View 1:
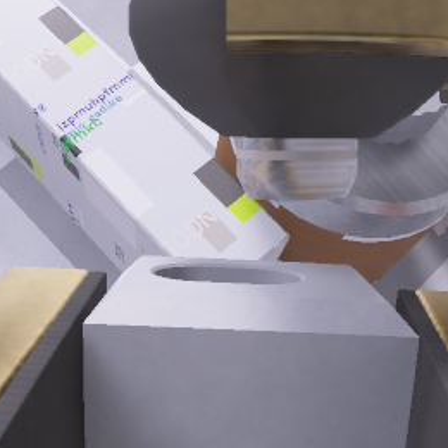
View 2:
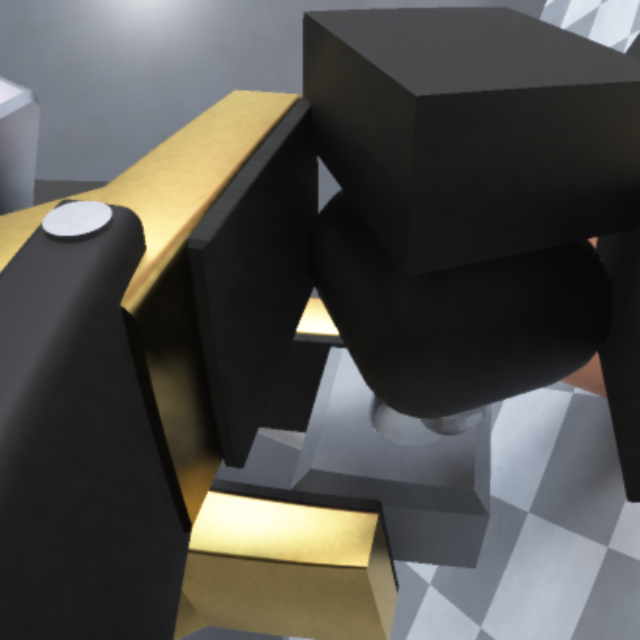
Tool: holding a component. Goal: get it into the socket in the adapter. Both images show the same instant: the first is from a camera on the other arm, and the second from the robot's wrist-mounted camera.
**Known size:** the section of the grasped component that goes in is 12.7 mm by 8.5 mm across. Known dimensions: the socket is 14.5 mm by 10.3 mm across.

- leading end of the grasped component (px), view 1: (297, 196)
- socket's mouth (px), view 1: (227, 272)
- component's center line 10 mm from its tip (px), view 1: (298, 98)
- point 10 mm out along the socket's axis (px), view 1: (232, 170)
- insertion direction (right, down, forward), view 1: [-0.05, 0.96, 0.26]
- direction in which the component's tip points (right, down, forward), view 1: [0.00, 0.95, 0.30]
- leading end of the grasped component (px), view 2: (442, 405)
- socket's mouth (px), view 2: (411, 403)
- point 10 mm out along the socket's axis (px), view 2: (416, 350)
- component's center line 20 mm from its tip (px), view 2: (454, 268)
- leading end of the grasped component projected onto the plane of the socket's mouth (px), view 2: (436, 444)
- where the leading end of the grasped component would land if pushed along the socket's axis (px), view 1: (292, 269)

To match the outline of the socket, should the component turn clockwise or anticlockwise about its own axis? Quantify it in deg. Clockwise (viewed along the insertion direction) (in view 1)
29° clockwise

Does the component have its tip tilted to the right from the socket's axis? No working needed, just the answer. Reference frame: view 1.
yes

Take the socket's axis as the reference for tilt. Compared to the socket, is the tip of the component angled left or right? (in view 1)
Right.

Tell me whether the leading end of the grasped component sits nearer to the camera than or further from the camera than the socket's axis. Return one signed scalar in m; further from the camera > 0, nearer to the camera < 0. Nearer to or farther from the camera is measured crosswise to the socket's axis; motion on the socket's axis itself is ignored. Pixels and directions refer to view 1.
0.0044

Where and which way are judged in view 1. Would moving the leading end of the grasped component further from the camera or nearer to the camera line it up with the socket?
nearer

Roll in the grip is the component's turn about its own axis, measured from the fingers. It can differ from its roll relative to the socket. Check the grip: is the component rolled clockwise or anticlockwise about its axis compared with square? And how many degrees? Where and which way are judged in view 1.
29° anticlockwise

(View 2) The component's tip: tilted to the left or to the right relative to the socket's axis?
right

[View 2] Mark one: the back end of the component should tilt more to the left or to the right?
right
